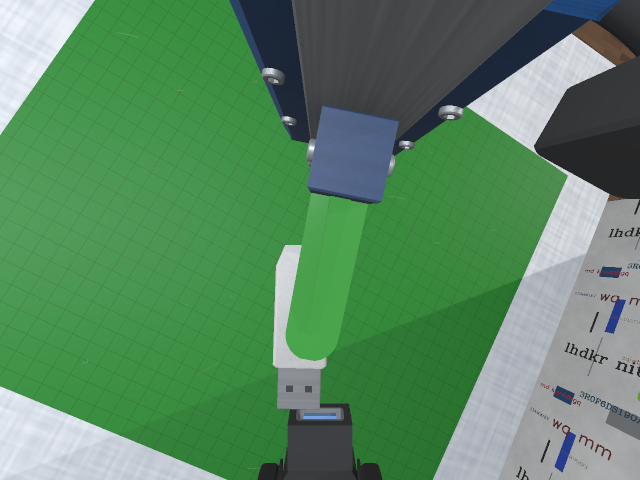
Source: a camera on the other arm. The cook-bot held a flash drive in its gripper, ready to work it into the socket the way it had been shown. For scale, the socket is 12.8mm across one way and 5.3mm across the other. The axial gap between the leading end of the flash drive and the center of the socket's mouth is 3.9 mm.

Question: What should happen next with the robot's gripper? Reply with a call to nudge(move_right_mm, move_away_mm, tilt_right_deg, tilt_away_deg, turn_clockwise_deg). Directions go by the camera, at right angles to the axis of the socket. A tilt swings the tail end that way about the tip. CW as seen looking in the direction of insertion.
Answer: nudge(6.1, 2.5, -2, -4, 0)
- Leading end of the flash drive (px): (298, 405)
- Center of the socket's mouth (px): (319, 413)
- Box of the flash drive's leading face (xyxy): [276, 401, 319, 410]
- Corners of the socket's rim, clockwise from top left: (298, 408), (341, 408), (342, 419), (297, 419)
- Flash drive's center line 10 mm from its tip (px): (299, 370)
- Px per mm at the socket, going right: 3.4
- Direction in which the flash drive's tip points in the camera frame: [-0.03, 1.00, -0.03]
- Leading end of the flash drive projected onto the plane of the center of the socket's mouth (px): (298, 419)
